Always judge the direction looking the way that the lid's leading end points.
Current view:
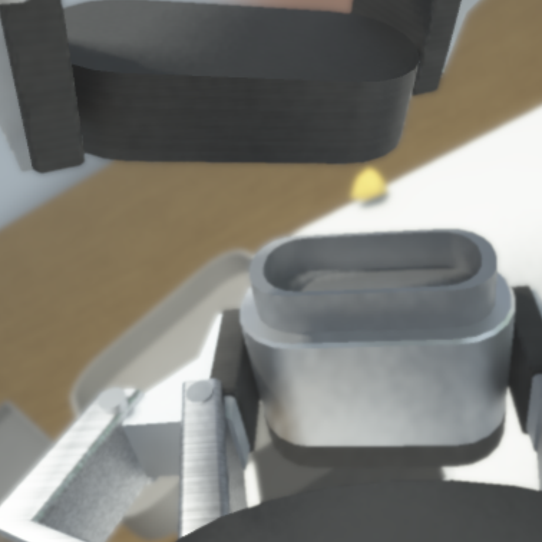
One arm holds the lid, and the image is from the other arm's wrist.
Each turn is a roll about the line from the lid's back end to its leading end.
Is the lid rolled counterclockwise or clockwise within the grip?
clockwise
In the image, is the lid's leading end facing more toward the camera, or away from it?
away
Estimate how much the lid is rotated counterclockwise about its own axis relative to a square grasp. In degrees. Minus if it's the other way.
-23
